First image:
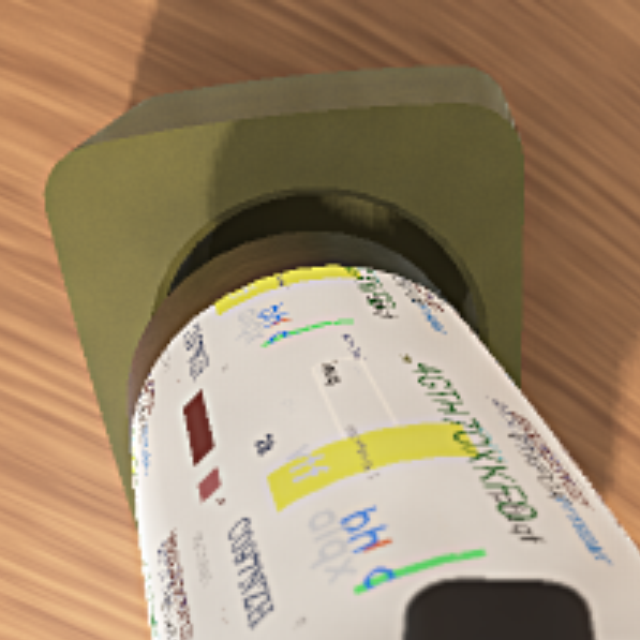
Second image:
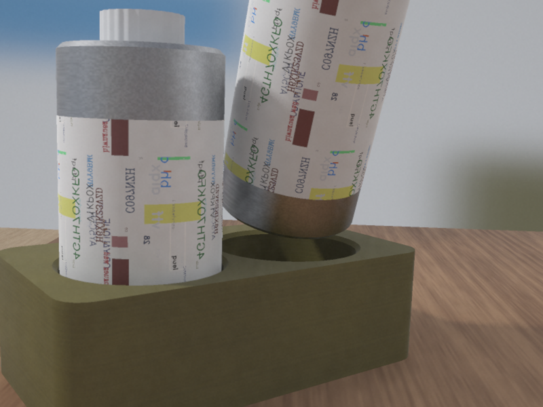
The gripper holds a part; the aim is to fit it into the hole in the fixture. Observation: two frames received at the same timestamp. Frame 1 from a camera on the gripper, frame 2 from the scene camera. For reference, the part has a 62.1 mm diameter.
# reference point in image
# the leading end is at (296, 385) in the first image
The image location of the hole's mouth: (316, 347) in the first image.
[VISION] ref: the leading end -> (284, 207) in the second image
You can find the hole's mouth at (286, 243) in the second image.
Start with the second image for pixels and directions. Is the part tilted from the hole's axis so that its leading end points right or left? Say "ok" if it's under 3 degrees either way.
Left

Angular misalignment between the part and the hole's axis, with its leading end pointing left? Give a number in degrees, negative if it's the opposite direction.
9

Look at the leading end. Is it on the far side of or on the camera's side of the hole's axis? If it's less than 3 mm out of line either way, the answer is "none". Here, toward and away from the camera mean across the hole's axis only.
none

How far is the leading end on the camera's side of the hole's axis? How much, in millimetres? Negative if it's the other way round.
-1.7

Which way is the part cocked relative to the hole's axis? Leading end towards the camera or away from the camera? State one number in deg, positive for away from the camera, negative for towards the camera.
15

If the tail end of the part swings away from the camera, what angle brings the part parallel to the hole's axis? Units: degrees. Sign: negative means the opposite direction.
15
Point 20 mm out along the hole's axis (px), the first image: (304, 394)
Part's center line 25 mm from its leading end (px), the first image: (324, 454)
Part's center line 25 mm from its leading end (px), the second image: (295, 157)
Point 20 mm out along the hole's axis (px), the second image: (287, 200)
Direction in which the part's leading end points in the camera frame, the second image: [-0.18, 0.89, 0.41]
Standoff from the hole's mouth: 16.3 mm
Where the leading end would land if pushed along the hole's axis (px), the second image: (283, 242)
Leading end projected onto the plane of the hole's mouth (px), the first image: (306, 347)

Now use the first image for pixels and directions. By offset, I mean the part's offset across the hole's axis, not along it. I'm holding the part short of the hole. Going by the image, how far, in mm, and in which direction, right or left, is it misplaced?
2.0 mm, left
